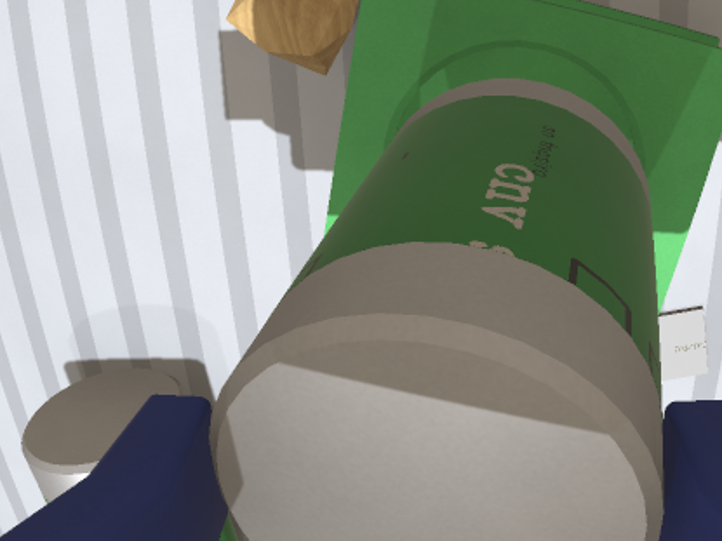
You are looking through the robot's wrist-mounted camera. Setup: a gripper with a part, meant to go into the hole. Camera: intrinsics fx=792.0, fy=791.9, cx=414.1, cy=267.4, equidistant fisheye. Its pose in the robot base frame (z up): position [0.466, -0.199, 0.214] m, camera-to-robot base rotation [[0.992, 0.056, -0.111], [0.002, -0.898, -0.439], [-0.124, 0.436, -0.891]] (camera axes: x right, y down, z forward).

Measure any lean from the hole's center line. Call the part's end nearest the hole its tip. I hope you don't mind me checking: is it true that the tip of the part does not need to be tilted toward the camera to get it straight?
Yes

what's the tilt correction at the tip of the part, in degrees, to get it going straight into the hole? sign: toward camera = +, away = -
-4°

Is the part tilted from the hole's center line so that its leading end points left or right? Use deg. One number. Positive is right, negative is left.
6

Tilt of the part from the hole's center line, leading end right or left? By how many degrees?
6° right

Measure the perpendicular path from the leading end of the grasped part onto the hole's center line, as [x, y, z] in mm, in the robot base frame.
[-0.1, -0.1, 0.0]

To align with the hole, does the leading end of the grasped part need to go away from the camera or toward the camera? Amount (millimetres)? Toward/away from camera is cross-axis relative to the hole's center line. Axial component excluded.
0 mm

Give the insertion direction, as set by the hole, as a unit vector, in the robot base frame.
[0.00, 0.00, -1.00]

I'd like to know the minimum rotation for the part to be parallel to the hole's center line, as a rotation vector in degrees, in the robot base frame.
[-5, 6, 0]

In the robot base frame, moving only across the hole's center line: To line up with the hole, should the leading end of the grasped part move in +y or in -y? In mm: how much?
0 mm
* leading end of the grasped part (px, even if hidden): (513, 207)
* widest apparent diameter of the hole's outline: 246 px
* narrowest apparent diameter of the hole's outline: 232 px
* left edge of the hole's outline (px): (390, 168)
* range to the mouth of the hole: 19.6 cm
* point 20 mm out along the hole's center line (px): (512, 200)
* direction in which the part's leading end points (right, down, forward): [0.23, -0.50, 0.84]
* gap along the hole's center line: 24 mm
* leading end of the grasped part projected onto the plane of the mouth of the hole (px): (514, 171)
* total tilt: 8°
